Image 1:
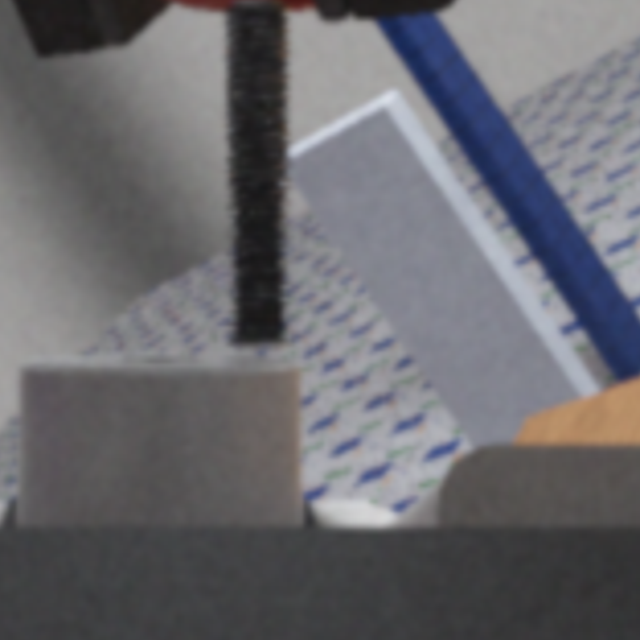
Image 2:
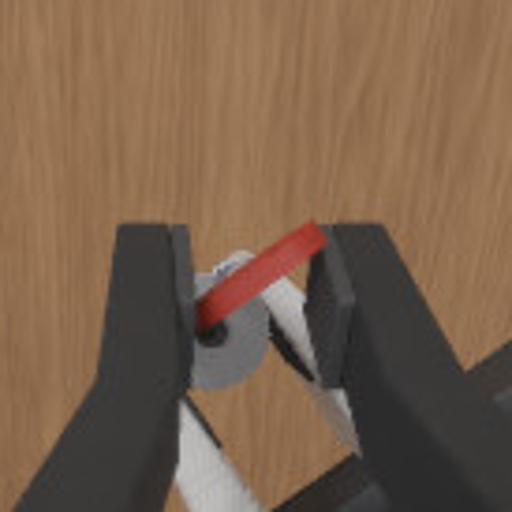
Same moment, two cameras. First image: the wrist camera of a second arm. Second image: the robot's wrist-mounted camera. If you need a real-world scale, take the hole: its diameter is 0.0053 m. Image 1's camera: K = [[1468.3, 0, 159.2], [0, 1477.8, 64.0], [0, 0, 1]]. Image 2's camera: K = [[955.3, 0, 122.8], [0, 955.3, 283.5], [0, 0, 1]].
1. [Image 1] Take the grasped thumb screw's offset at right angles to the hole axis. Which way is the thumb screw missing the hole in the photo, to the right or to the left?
It's missing it to the right.

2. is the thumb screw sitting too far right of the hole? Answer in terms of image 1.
yes

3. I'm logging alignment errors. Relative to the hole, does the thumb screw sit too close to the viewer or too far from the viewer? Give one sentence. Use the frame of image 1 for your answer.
It sits too far from the viewer.
